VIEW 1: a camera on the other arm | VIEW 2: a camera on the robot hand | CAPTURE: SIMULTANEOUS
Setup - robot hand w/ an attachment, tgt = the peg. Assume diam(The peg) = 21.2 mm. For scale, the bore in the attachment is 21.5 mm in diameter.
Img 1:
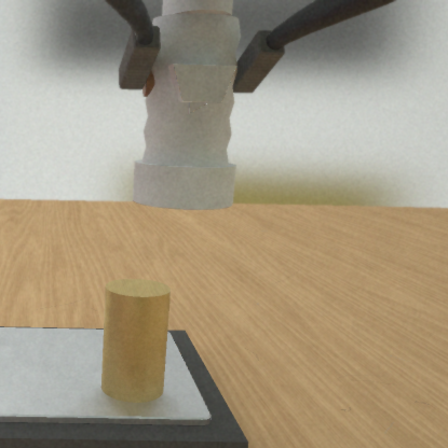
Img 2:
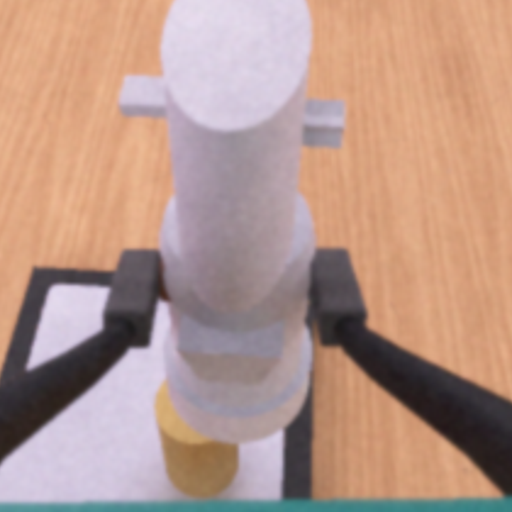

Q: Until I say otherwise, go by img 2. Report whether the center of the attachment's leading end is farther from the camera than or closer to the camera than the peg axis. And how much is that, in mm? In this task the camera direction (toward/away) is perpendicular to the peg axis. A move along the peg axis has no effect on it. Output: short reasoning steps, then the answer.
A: Img 2: bottom at (237, 376), peg at (196, 403)
Img 1: bottom at (181, 202), peg at (137, 287)
Let g be the gap along the axis, d the offset away from img 2's camera, and s the offset to the right in img 2
s ≈ 9.6 mm
In img 2 it looks 4.4 mm out along the axis: 0.45 g + 0.89 d - 0.05 s = 4.4
In img 1 it looks 26.4 mm out along the axis: 0.96 g + 0.27 d + 0.08 s = 26.4
Solving: g = 29.3 mm, d = -9.3 mm
So: Closer, 9.3 mm
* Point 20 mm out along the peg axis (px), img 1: (141, 227)
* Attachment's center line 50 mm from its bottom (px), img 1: (194, 25)
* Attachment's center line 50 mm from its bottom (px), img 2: (237, 225)
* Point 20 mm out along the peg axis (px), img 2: (193, 362)
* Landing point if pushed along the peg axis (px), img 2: (237, 435)
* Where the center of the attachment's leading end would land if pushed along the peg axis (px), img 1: (175, 295)

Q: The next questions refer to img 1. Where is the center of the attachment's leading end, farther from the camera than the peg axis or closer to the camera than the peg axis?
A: Closer
